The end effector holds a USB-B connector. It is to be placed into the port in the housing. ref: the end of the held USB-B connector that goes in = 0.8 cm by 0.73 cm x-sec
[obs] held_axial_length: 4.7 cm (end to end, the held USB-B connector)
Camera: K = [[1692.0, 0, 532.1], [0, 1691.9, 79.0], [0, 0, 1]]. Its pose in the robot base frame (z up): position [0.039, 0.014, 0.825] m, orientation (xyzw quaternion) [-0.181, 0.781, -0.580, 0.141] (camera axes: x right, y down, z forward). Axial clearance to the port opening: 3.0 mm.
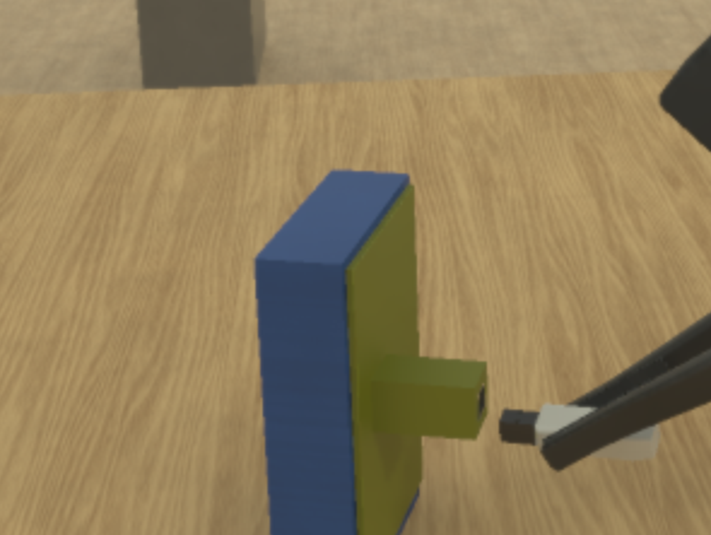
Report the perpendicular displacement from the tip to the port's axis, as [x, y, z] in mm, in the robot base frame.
[-4.2, 14.4, 15.2]

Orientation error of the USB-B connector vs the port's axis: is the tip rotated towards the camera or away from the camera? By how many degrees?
away, 6.6°

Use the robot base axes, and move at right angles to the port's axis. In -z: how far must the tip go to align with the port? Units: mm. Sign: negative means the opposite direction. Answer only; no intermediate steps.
-15.2

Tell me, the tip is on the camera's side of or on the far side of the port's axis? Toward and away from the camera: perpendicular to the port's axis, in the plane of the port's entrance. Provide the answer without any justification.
far side

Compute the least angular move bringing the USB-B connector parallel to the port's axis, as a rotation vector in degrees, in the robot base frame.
[1, -2, 6]

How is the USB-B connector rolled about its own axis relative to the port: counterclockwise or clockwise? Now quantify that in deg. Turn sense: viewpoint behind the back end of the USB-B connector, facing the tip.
Hard to tell from this view: somewhere between 12.0° clockwise and 30.0° counterclockwise. I'd look again from closer, or from another side.
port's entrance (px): (481, 400)
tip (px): (502, 423)
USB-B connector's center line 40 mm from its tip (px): (631, 436)
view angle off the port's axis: 78.8°
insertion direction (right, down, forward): [-0.98, -0.04, 0.18]
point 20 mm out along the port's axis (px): (549, 405)
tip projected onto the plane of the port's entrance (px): (492, 423)
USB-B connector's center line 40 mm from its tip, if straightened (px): (634, 434)
